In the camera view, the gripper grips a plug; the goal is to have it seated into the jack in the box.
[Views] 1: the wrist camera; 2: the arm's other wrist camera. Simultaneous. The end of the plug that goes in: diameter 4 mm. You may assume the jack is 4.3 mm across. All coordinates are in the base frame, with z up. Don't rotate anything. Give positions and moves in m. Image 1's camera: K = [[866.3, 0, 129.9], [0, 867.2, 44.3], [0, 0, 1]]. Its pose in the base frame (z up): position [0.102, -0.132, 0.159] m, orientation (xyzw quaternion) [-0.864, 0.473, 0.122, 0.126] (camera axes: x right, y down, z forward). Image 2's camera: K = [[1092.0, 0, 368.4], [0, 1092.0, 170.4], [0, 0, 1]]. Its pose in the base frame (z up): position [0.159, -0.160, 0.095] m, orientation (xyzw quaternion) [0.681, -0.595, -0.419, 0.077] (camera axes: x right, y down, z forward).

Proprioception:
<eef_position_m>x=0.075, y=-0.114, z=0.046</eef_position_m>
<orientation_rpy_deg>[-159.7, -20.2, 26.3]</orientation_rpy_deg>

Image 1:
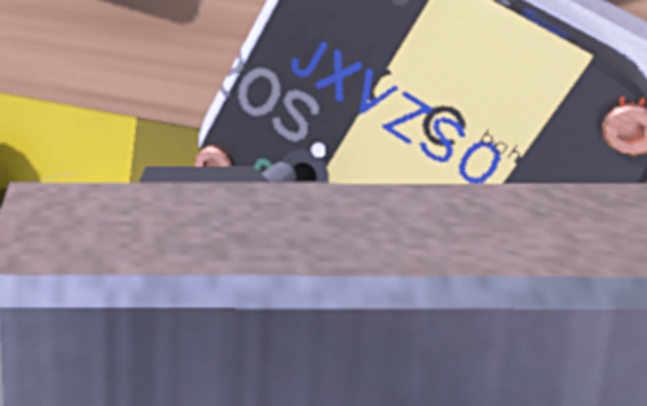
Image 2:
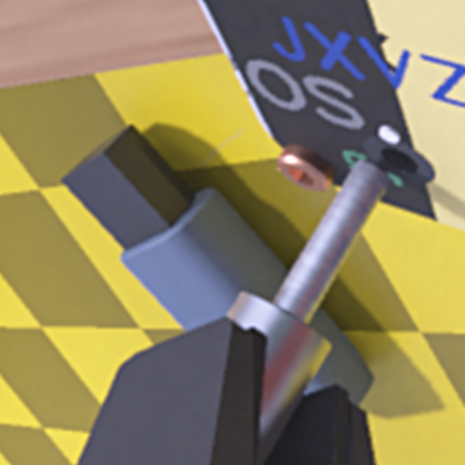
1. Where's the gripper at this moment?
x=0.075, y=-0.114, z=0.046
